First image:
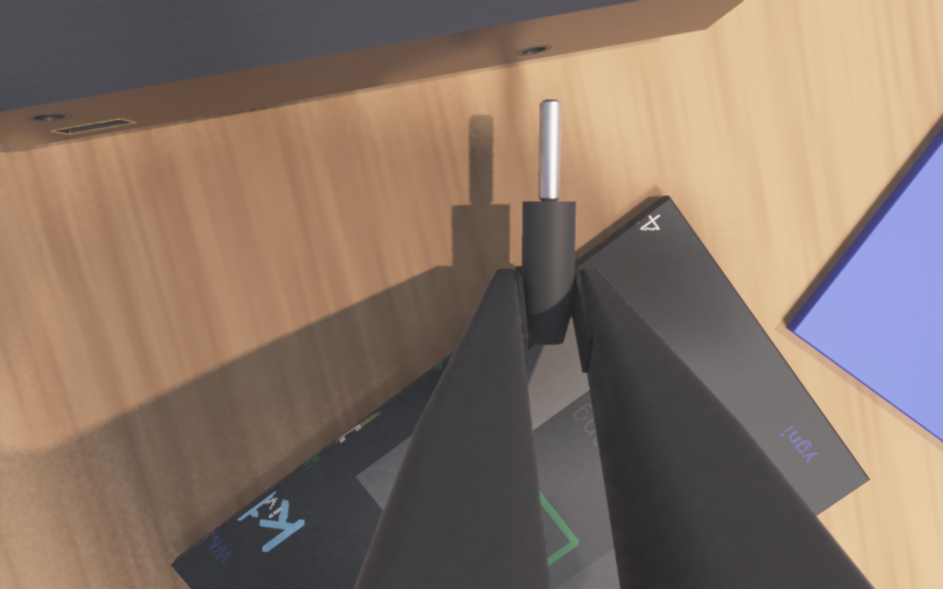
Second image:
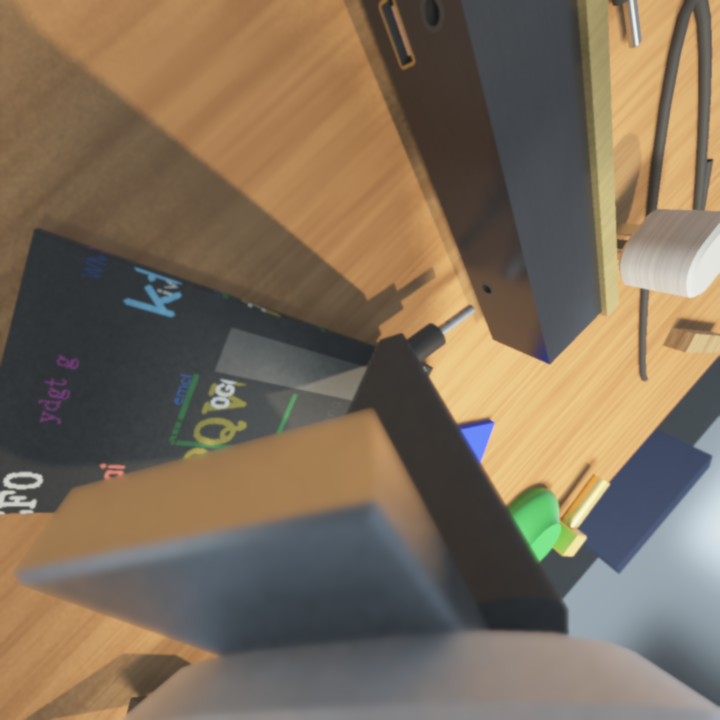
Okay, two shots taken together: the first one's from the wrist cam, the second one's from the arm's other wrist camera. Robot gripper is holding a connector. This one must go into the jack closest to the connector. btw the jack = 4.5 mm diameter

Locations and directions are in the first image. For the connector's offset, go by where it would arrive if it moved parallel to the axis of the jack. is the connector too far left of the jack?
no
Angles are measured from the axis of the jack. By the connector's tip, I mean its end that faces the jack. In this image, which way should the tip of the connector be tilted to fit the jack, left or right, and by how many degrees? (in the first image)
Left, 9 degrees
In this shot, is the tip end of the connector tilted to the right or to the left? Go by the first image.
It's tilted to the right.
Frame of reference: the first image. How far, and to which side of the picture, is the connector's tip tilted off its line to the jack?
9° to the right
